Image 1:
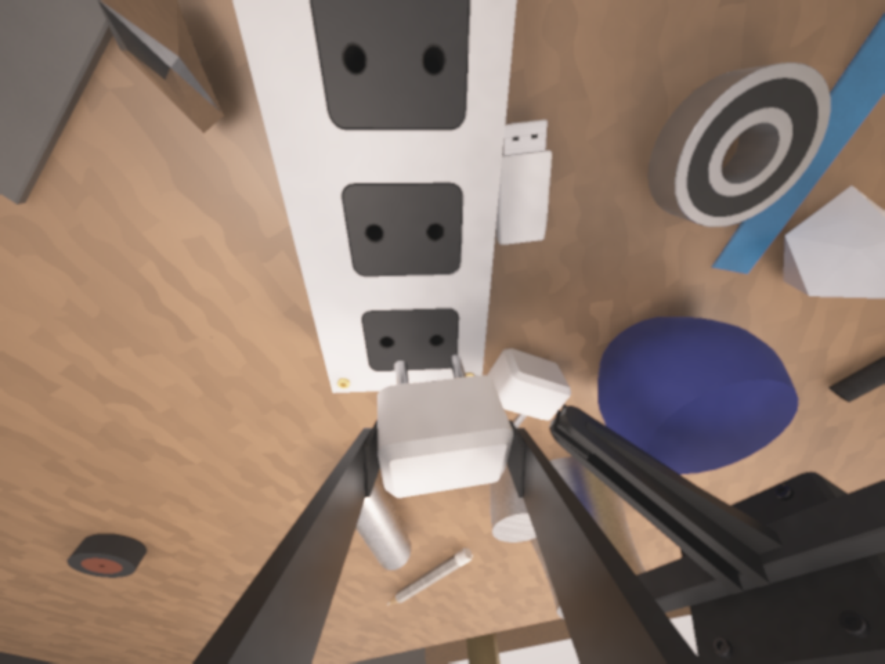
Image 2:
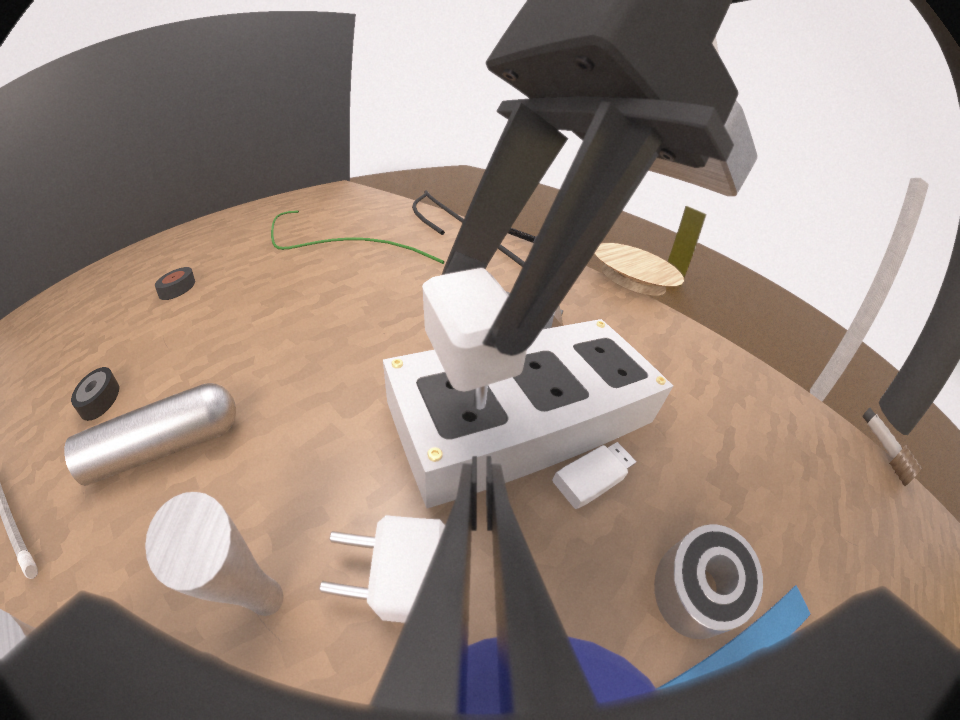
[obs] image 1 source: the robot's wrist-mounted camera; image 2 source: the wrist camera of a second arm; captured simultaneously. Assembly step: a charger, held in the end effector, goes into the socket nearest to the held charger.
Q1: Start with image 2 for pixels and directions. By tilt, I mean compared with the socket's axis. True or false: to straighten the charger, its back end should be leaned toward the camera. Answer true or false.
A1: false
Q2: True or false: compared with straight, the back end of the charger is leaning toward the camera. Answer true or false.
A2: true
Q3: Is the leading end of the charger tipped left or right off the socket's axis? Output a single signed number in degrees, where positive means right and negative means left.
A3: 2
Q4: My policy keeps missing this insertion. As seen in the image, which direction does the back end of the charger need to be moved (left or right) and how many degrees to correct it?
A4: Right, 2 degrees
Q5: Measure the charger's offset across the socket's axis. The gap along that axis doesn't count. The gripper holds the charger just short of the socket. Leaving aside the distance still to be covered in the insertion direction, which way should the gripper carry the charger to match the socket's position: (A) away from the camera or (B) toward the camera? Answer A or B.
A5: A
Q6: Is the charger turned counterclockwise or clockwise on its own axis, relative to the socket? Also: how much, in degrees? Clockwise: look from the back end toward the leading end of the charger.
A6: 0°
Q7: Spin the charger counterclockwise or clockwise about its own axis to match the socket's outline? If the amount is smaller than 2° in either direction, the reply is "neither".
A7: neither
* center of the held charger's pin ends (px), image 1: (428, 361)
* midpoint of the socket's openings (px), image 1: (412, 341)
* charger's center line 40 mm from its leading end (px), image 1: (448, 469)
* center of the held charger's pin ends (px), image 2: (469, 386)
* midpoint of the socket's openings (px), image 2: (460, 399)
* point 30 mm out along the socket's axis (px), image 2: (465, 339)
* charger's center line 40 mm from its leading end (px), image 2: (474, 298)
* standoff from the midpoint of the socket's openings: 13 mm
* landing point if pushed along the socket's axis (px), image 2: (466, 409)
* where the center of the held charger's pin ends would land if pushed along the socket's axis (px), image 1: (427, 340)
